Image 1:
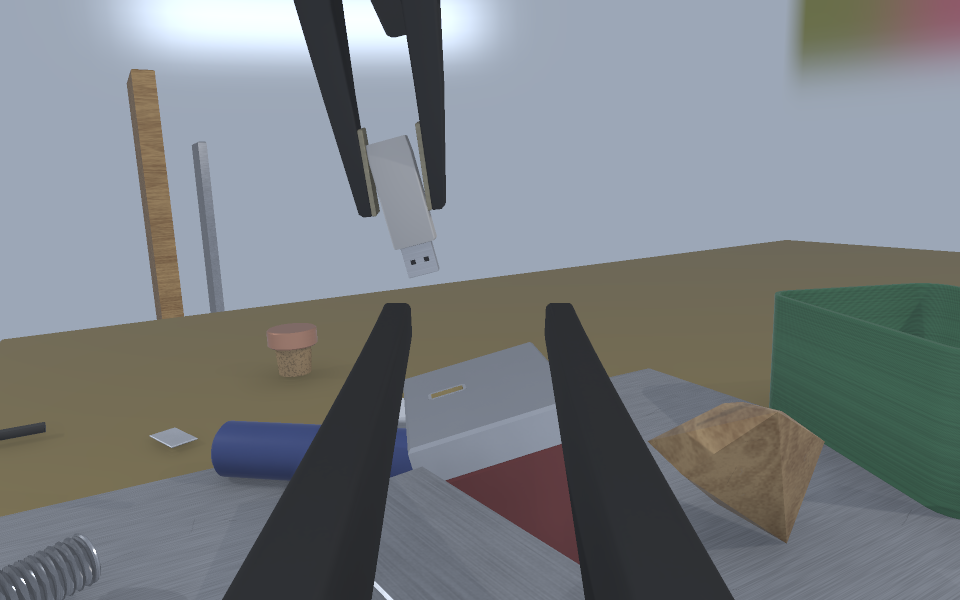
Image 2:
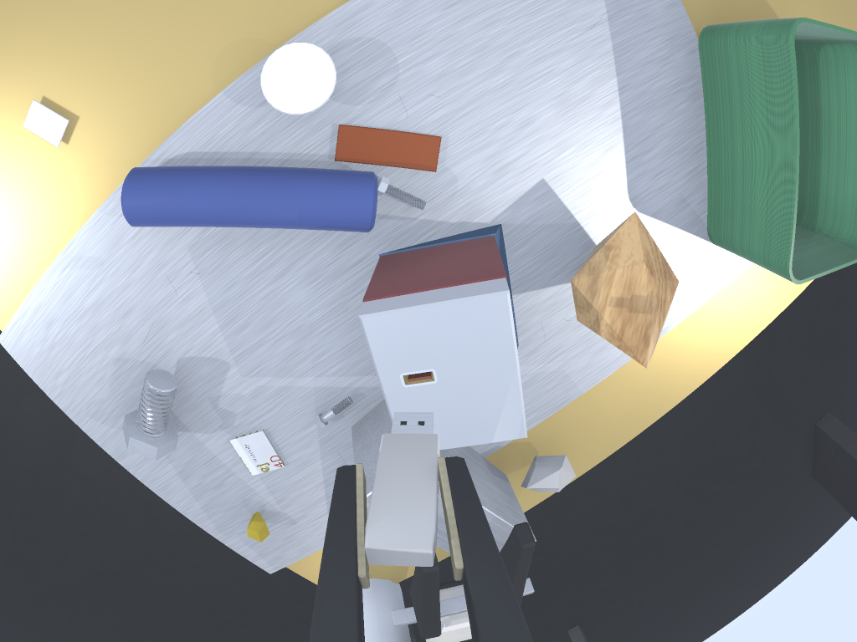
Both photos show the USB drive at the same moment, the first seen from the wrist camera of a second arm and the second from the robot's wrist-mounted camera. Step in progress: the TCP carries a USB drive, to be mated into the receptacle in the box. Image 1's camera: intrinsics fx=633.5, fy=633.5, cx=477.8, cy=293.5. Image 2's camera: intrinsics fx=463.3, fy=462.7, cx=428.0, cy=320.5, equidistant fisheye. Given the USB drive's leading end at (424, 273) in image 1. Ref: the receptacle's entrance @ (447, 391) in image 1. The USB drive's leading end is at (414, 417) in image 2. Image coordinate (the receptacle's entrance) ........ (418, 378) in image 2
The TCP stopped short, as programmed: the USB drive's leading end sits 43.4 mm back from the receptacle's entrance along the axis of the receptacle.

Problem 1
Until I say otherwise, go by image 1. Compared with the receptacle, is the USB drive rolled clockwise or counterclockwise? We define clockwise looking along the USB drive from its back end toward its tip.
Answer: clockwise
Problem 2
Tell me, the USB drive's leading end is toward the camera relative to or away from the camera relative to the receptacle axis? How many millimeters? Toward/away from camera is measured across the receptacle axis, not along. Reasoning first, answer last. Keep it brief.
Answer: Image 1: tip at (424, 273), receptacle at (447, 391)
Image 2: tip at (414, 417), receptacle at (418, 378)
Let g be the gap along the axis, d the offset away from image 1's camera, and s the offset to the right in image 1
s ≈ 4.3 mm
In image 1 it looks 45.8 mm out along the axis: 0.94 g + 0.33 d = 45.8
In image 2 it looks 12.2 mm out along the axis: 0.57 g - 0.78 d - 0.24 s = 12.2
Solving: g = 43.5 mm, d = 14.8 mm
So: away, 14.8 mm
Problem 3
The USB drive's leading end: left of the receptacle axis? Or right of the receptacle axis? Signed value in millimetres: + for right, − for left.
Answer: 4.3
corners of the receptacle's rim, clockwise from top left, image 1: (430, 394), (462, 384), (463, 389), (431, 398)
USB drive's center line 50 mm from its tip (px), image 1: (388, 145)
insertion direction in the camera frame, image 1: [0.26, 0.94, 0.20]
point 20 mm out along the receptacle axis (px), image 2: (415, 408)
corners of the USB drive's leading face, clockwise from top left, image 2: (394, 411), (433, 411), (433, 422), (395, 422)
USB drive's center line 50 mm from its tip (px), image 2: (400, 550)
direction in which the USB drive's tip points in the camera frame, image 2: [0.04, -0.45, 0.89]
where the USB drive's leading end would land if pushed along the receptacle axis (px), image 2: (421, 345)
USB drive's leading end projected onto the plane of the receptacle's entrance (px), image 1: (454, 376)
